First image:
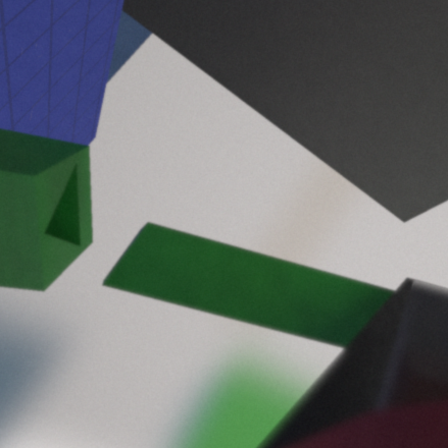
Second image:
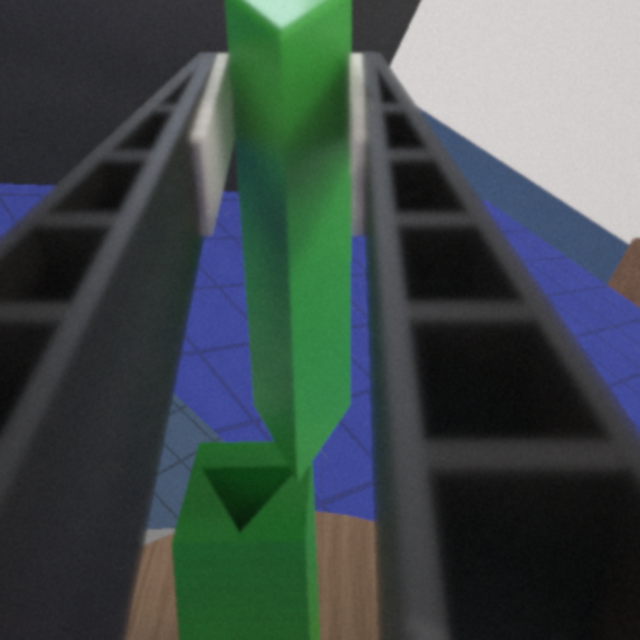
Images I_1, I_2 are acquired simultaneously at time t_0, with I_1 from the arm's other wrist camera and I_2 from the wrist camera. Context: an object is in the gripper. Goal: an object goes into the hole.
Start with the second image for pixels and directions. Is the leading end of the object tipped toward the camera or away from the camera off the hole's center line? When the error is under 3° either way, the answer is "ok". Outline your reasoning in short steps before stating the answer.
If it were straight, the object would be seen about 54° from end-on
It's seen about 39° from end-on
Its rear end leans 54 - 39 = 15° toward the camera, so its leading end points away from the camera
=> Away

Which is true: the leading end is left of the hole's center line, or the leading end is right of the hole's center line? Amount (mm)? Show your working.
Leading end at x=300, y=432, hole at x=247, y=487
Gap along the axis ≈ 10.6 mm
Pushed straight in, it lands at x=303, y=483
Its miss has a component of 55.7 px right
Scale that way ≈ 5.37 px/mm
Offset = 55.7 / 5.37 = 10.4 mm
=> 10.4 mm right
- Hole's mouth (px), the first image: x=68, y=214
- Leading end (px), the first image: x=128, y=265
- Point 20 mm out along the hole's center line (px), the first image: x=176, y=230
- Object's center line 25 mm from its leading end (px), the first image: x=240, y=295
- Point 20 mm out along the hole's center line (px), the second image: x=241, y=390
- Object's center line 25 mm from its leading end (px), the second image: x=297, y=331
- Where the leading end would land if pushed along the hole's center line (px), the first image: x=72, y=258
